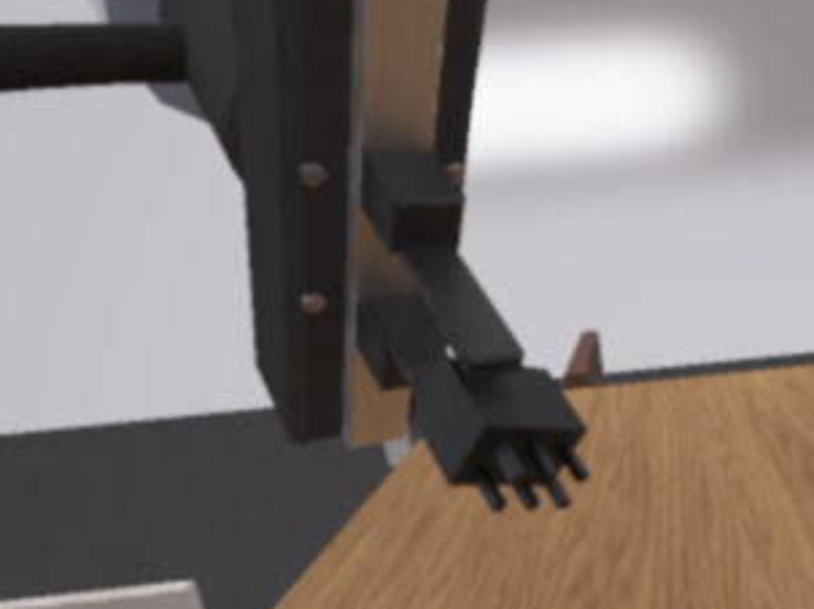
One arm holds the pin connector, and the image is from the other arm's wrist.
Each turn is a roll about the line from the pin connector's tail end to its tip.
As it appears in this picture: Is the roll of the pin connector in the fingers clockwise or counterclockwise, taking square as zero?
clockwise
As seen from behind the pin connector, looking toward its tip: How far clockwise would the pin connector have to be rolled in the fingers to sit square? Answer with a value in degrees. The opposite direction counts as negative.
19
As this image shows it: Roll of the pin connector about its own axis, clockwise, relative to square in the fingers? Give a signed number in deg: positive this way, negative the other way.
19
